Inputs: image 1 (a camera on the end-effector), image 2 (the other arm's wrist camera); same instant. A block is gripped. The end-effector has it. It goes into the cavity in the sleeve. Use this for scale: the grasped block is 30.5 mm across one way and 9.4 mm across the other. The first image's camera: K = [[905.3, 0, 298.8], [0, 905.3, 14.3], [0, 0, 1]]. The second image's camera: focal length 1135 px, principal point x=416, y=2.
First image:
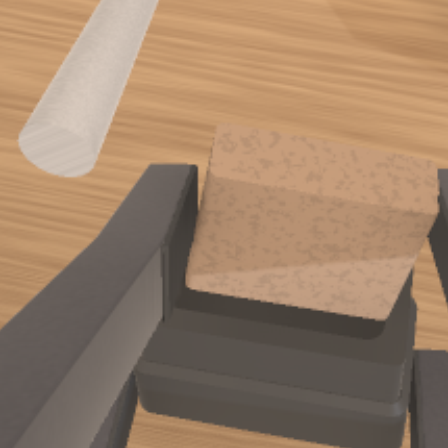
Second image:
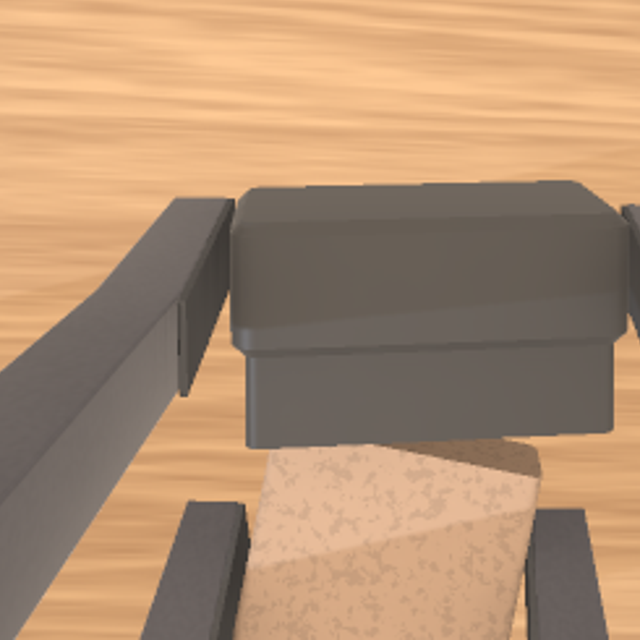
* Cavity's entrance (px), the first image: x=278, y=289
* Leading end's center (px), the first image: x=289, y=277
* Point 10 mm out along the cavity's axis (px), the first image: x=277, y=247
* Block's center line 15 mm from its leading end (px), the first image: x=310, y=215
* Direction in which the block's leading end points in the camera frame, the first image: [-0.20, 0.75, 0.63]
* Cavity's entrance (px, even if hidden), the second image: x=424, y=407
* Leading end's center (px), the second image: x=409, y=435
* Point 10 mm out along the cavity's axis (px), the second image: x=424, y=493
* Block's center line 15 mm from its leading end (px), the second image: x=384, y=562
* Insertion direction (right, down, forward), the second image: [0.00, -1.00, -0.03]
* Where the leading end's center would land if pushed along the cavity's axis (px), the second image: x=409, y=407
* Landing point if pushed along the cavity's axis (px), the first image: x=289, y=290

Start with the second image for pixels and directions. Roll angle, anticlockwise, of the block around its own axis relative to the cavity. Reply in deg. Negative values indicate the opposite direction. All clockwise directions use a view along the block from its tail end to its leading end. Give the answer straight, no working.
+7

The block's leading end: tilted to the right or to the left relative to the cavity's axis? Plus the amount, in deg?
11° right
